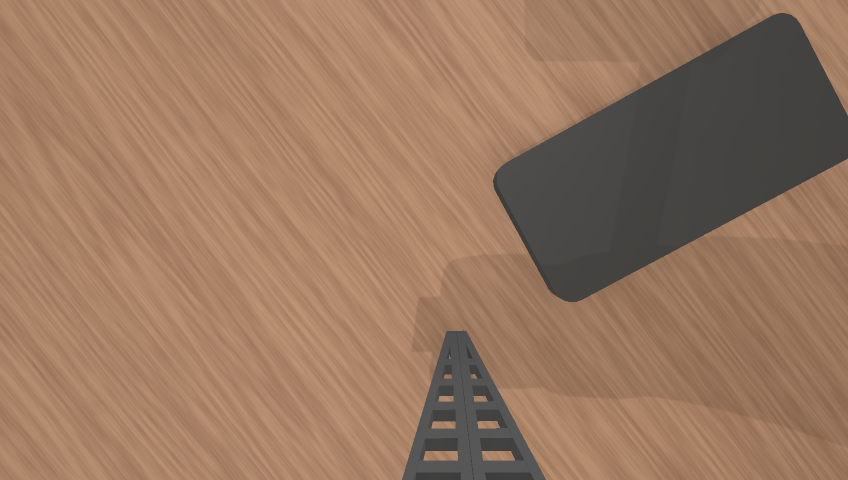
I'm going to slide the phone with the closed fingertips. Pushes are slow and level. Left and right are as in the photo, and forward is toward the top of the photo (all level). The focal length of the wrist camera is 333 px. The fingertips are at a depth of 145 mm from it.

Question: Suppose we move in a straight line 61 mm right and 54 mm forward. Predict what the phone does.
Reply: It slides along with almost no turn.

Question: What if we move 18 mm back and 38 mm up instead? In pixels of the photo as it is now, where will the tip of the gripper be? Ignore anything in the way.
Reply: (465, 427)

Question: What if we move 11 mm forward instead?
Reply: (456, 310)
